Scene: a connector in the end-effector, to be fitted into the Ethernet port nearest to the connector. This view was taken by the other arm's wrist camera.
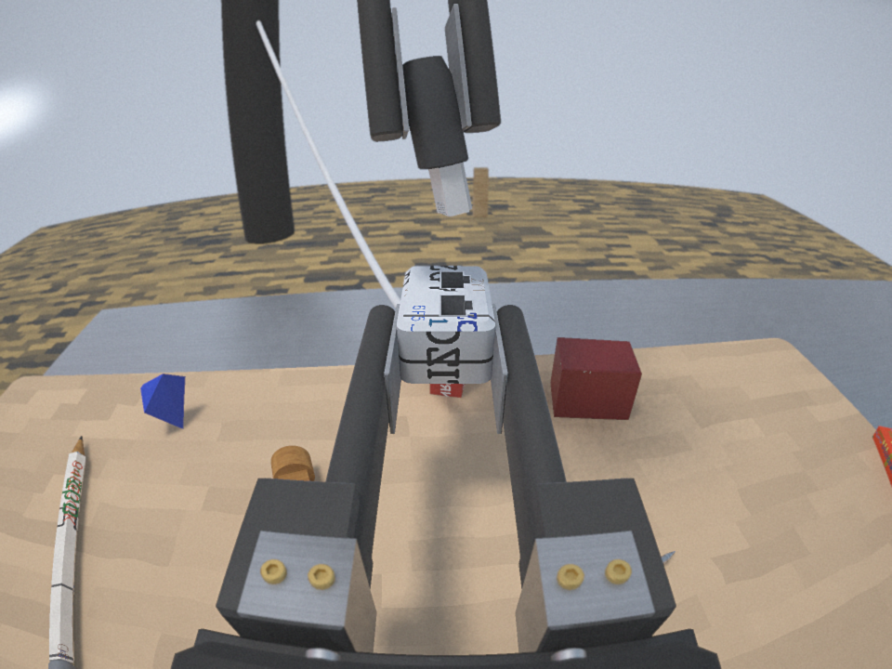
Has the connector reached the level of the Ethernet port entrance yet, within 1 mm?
No
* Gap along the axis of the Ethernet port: 24.1 mm
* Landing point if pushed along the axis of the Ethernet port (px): (452, 282)
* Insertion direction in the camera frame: [0.00, 0.84, 0.54]

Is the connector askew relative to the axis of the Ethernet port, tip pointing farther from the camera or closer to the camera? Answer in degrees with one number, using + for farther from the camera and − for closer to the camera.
-8

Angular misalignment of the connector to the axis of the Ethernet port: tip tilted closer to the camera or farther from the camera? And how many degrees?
8 degrees closer
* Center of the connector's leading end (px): (453, 212)
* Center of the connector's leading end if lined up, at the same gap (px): (452, 210)
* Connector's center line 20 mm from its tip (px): (440, 149)

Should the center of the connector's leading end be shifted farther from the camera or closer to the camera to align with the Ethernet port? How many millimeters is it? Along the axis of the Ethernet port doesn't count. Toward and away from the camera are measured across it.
2.3 mm farther

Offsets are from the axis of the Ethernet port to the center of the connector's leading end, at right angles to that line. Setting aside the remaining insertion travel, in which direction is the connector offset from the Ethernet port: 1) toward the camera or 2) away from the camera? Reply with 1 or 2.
1

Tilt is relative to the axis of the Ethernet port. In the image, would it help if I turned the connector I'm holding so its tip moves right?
No

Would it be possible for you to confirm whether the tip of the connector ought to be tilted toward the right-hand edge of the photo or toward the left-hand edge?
It ought to be tilted toward the left-hand edge.
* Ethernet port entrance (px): (452, 279)

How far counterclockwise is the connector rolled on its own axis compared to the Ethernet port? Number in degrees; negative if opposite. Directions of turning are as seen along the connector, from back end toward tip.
+19

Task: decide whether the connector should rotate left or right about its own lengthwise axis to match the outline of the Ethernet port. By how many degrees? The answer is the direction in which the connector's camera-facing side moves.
19 degrees left
